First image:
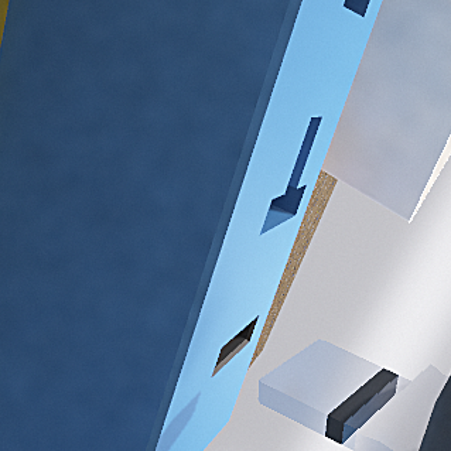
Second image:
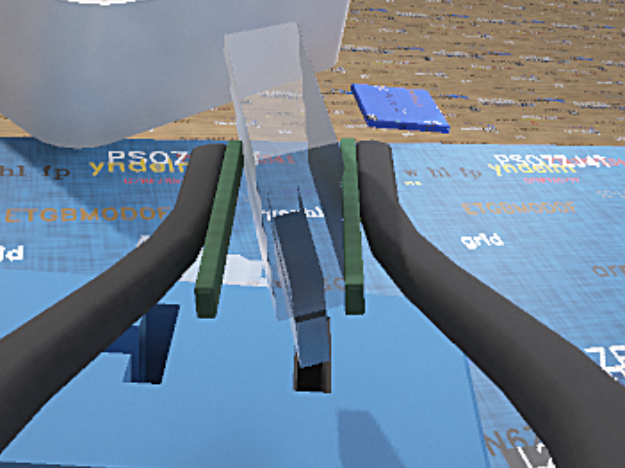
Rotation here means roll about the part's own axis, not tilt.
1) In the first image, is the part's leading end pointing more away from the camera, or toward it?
Away
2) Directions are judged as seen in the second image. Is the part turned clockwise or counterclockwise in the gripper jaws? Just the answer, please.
Counterclockwise
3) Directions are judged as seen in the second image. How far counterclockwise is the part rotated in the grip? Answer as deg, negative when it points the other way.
+14
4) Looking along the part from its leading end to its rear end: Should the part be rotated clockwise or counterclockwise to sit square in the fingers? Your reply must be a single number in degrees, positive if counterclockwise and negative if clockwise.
+14
